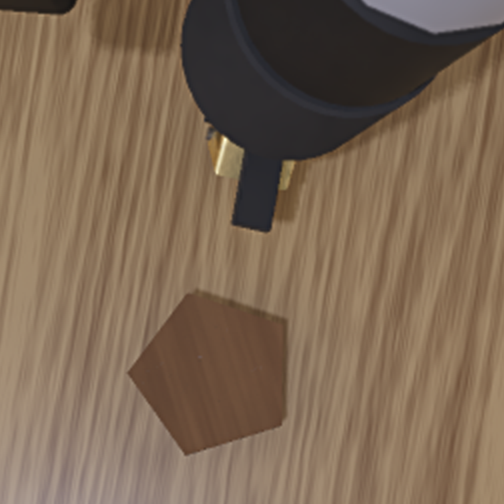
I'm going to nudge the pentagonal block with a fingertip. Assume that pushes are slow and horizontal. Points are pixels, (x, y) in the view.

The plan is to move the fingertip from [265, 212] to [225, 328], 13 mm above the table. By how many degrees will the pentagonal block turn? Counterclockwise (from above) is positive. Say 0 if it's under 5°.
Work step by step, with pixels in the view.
In the view, it goes mostly down.
The center of mass is at [212, 375].
The push's line passes through the center of mass.
Pushing down, through the center of mass, slides it with almost no turn.
Answer: 0
